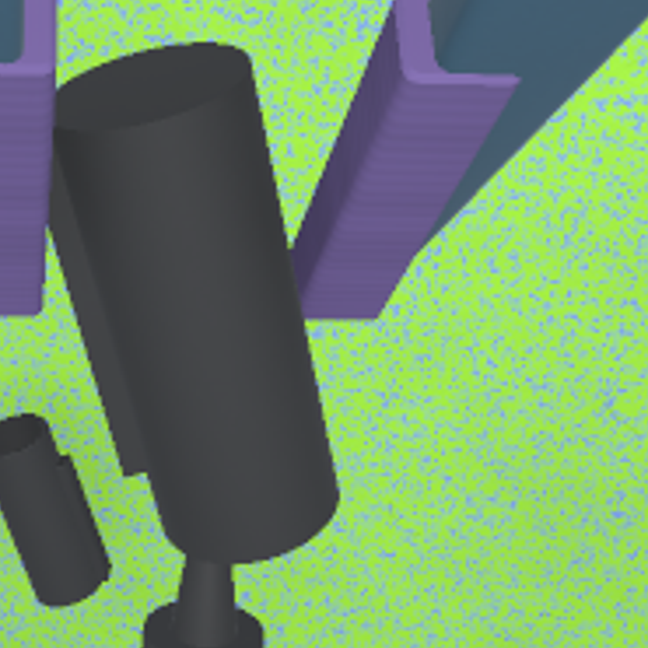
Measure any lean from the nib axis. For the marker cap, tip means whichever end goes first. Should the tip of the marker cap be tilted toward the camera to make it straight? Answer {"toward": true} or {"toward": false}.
{"toward": true}
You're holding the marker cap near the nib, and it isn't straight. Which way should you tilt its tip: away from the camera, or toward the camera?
toward
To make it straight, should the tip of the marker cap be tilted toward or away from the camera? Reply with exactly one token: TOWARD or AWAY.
TOWARD
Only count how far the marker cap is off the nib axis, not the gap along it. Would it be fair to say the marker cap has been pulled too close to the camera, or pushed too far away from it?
pushed
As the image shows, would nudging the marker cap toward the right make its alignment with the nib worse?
Yes
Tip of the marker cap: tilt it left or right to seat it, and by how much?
Left by 15°
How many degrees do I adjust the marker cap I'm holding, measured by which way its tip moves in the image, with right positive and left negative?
-15°
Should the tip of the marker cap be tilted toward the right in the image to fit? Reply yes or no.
no
